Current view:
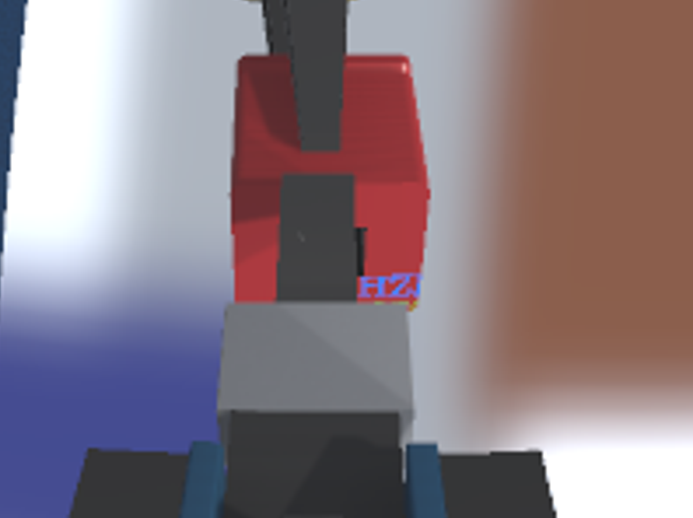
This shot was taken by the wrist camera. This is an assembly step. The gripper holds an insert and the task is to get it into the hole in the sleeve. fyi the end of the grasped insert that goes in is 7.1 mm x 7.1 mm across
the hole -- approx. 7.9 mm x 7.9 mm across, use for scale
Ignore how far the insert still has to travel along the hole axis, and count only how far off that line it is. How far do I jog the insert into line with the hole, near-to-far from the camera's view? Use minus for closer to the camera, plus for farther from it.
+11.2 mm

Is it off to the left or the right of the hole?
left

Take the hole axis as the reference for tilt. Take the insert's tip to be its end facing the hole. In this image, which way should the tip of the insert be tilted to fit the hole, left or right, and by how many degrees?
Left, 2 degrees

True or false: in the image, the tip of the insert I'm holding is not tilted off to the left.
True
